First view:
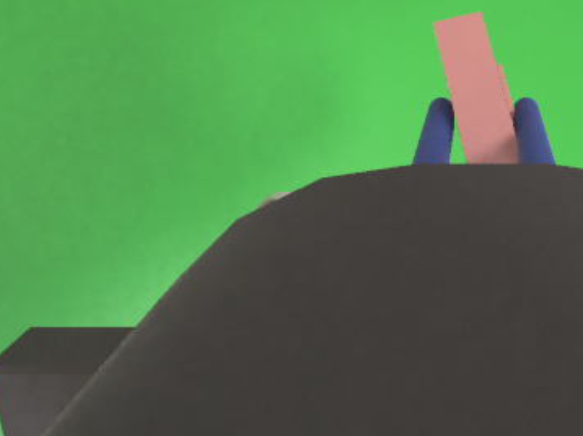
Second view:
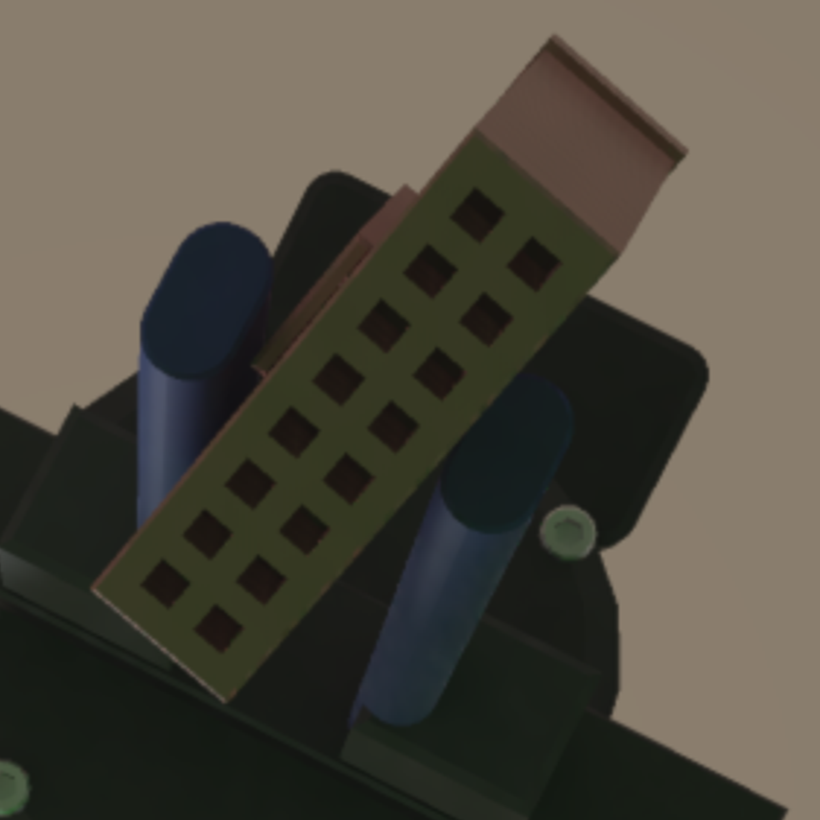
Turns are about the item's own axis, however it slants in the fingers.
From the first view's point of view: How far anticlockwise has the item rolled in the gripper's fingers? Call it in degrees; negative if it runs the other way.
+14
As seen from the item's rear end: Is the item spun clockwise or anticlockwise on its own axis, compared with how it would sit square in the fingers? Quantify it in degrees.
Anticlockwise, 14 degrees
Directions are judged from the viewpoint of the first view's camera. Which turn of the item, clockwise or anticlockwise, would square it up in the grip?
Clockwise
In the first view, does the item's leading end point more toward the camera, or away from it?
Away
